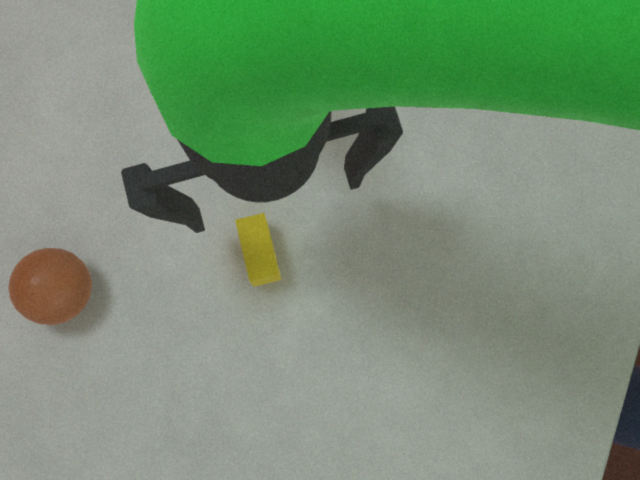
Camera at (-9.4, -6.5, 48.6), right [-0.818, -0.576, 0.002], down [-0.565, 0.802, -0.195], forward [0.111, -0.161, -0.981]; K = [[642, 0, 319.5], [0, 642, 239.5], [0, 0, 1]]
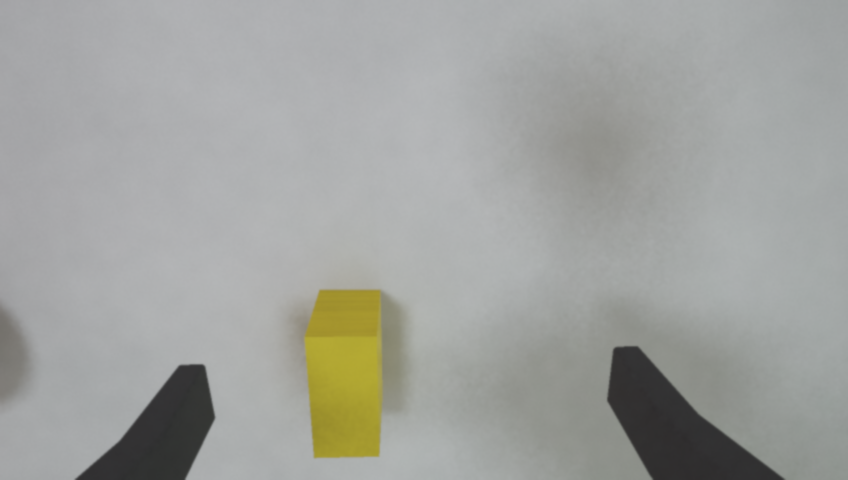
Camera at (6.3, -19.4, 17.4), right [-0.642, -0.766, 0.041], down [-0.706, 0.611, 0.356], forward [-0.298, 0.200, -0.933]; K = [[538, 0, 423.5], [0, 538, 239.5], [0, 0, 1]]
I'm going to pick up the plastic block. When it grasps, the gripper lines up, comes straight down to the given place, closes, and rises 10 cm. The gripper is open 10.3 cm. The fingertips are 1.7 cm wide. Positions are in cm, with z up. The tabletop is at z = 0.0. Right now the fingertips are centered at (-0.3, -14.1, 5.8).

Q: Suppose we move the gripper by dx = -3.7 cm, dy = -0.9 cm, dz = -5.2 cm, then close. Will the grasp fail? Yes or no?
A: Yes

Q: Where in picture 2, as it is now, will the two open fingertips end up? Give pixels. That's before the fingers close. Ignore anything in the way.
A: (350, 353) and (631, 342)

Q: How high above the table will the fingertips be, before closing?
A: 0.6 cm
